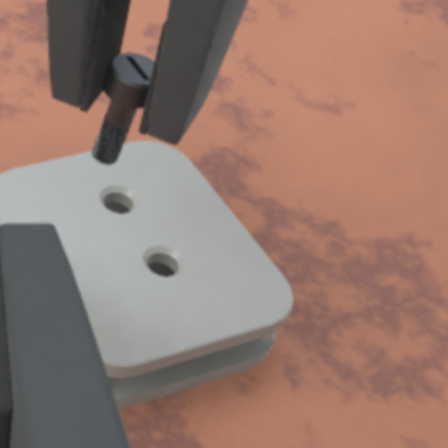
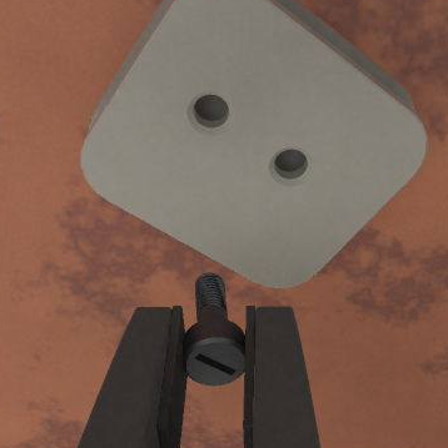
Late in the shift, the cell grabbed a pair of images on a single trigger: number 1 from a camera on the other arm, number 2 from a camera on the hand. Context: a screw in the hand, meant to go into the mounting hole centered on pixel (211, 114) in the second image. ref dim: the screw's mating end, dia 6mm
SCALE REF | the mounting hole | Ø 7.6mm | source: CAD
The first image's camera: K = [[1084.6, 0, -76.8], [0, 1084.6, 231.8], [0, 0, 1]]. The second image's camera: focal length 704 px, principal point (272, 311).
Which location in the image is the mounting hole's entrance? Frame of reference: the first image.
(119, 199)
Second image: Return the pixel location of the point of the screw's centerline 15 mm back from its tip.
(213, 332)
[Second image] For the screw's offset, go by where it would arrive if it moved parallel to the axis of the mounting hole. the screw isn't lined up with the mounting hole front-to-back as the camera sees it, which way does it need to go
forward, toward the camera
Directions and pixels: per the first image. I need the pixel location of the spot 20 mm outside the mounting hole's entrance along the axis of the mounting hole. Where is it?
(137, 139)
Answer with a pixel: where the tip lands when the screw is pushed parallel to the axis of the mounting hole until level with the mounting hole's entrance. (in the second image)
(212, 201)
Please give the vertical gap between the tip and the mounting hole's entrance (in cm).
3.02 cm
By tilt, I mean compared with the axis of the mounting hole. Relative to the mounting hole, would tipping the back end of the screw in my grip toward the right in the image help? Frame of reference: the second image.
No
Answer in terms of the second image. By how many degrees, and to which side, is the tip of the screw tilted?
4° to the left
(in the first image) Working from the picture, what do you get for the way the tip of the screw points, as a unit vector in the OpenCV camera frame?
[-0.16, 0.69, 0.71]
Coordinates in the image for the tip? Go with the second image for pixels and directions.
(209, 284)
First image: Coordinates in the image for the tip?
(104, 156)
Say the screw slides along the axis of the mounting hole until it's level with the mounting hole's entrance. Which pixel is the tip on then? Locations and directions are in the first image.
(79, 251)
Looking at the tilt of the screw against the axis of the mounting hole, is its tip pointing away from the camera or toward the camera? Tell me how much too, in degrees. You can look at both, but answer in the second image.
Away, 3°
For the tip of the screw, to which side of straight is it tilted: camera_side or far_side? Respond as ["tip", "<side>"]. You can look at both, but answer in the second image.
["tip", "far_side"]
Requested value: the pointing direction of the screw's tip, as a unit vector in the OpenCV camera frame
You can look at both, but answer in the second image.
[-0.11, -0.62, 0.78]
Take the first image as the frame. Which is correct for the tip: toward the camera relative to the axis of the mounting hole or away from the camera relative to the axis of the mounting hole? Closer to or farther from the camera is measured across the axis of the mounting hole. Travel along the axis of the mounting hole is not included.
Toward
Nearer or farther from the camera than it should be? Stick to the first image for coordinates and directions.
nearer
